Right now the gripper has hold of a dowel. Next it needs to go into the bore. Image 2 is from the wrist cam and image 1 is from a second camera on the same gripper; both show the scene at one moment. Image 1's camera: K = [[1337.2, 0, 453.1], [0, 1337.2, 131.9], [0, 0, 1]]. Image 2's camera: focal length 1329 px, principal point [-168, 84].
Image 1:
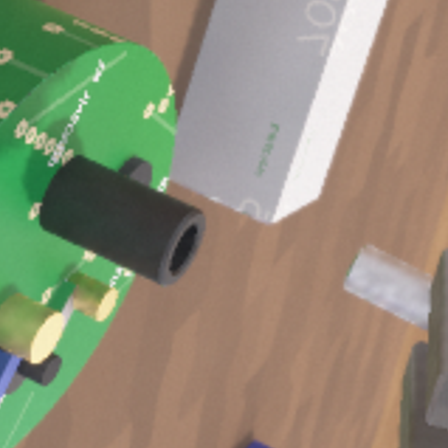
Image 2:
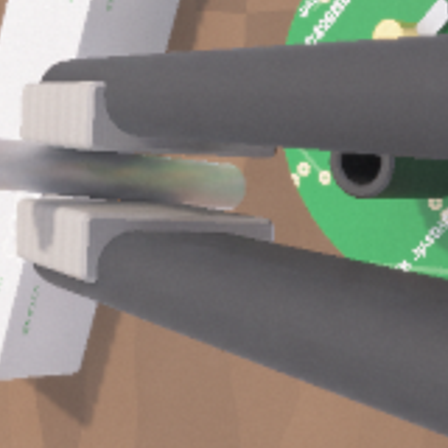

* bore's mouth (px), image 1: [185, 249]
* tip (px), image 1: [354, 265]
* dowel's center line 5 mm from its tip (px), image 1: [395, 286]
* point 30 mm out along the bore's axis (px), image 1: [435, 364]
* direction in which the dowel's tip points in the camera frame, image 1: [-0.89, -0.43, 0.15]
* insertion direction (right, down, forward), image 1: [-0.90, -0.38, 0.18]
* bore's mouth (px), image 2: [359, 161]
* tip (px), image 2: [229, 187]
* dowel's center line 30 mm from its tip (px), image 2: [37, 167]
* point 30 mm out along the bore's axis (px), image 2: [187, 156]
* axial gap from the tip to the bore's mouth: 17 mm
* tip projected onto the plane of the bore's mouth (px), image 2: [324, 188]
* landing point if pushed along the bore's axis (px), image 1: [213, 201]

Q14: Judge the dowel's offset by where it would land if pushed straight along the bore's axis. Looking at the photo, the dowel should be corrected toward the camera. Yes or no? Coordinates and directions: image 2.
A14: Yes

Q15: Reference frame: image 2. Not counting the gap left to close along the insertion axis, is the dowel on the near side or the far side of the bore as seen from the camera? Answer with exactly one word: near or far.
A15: far

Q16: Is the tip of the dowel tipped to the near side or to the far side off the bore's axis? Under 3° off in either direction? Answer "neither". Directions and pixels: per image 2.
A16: neither

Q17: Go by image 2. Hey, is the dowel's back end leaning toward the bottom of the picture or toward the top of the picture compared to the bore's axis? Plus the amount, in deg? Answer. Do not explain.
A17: up, 4°

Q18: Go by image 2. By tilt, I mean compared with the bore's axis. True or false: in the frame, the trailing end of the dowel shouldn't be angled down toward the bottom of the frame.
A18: False

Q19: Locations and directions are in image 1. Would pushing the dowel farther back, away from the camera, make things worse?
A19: Yes
